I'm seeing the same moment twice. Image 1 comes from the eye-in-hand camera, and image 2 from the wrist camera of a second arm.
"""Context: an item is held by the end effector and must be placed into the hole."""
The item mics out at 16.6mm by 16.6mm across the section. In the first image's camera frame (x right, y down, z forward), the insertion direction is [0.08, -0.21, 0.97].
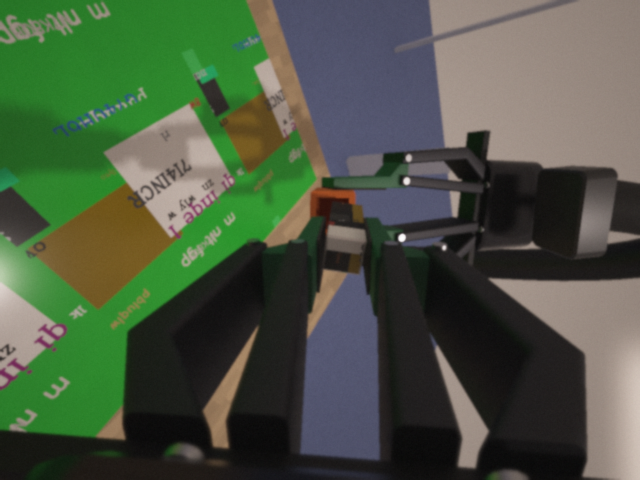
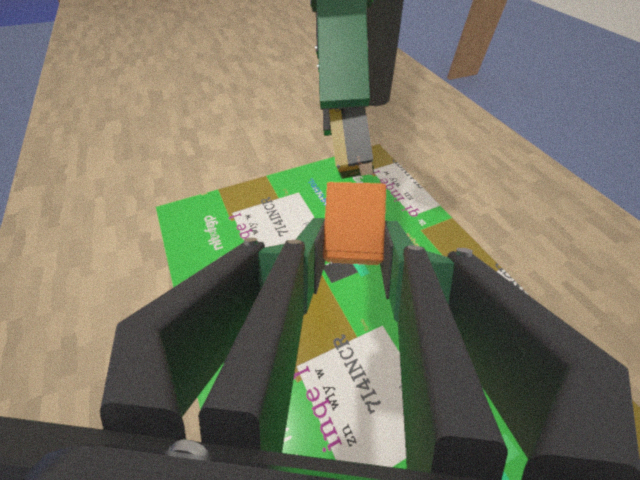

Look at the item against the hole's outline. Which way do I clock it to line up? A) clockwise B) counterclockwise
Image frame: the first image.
B

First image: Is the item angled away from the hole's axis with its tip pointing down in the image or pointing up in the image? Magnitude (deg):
up, 10°

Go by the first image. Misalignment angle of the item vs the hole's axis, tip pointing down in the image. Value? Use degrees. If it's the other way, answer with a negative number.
-10

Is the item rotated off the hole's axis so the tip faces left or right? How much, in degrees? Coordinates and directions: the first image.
right, 1°
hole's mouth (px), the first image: [332, 213]
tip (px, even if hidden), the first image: [345, 216]
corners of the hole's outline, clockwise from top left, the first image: [316, 197], [349, 198], [347, 230], [315, 229]
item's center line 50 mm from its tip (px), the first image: [343, 253]
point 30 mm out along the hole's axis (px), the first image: [330, 222]
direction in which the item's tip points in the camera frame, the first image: [0.10, -0.37, 0.92]
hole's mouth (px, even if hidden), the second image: [355, 191]
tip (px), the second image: [356, 171]
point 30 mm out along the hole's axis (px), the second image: [358, 133]
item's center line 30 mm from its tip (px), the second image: [348, 112]
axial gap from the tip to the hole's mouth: 8 mm
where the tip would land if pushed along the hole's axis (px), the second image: [355, 186]
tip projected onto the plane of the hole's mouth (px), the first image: [345, 214]

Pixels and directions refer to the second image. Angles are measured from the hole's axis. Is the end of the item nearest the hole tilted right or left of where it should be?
right

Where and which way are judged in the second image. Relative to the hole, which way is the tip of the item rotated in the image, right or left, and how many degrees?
Right, 10 degrees
